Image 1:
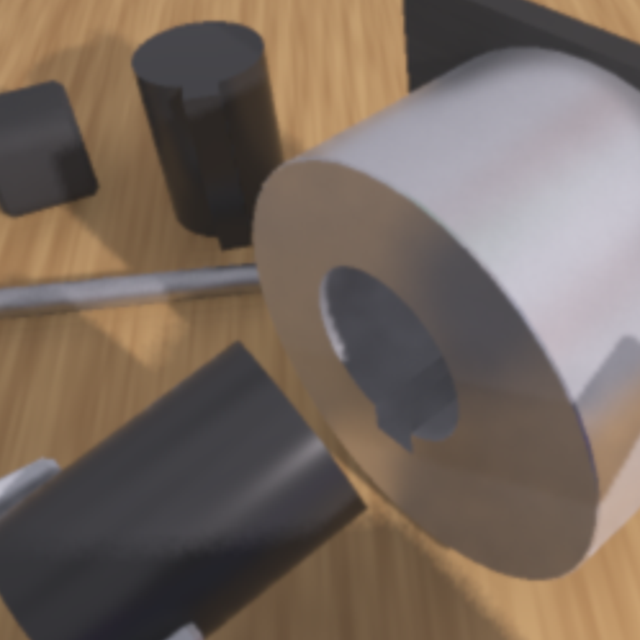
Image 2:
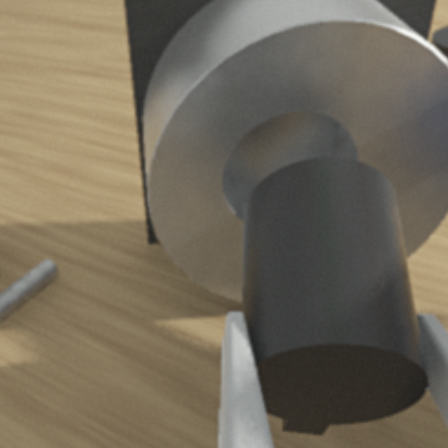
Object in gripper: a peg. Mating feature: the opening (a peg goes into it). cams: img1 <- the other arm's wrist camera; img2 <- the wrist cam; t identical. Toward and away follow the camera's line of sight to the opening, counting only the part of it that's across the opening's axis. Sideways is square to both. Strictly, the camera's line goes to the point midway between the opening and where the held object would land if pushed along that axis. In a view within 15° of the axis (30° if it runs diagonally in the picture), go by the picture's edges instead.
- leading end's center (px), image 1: (302, 424)
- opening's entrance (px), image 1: (385, 356)
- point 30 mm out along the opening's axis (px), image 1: (243, 457)
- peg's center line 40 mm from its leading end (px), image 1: (89, 589)
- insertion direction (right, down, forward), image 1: [0.72, -0.52, 0.46]
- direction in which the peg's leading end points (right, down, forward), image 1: [0.78, -0.60, 0.18]
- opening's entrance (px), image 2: (289, 175)
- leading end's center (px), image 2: (317, 212)
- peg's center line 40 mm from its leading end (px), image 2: (328, 361)
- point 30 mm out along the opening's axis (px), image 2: (318, 240)
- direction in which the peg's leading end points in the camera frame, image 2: [0.13, -0.83, 0.55]
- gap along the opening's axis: 19.9 mm
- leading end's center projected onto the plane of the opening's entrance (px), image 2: (298, 171)
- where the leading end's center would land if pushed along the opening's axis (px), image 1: (394, 358)
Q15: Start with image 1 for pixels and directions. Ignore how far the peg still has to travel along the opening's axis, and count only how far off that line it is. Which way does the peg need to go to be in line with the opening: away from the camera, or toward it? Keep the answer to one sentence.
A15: It needs to go away from the camera.
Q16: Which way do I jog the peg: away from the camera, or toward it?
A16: away
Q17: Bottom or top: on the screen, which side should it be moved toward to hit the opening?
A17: top
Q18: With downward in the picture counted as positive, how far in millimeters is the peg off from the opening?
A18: +1.2 mm
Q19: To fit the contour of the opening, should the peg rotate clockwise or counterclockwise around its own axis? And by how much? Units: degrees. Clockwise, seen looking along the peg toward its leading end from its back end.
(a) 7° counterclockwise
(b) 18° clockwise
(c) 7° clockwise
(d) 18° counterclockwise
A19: a
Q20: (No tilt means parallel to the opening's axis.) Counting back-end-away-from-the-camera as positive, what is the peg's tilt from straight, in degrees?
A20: 17 degrees
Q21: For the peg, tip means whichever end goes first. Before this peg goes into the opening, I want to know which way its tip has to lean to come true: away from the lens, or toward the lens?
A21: Away from the lens
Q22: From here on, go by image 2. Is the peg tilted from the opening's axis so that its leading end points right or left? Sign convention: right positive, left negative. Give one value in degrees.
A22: 14
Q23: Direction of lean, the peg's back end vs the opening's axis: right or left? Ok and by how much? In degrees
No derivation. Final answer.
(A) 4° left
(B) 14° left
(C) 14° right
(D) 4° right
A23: B
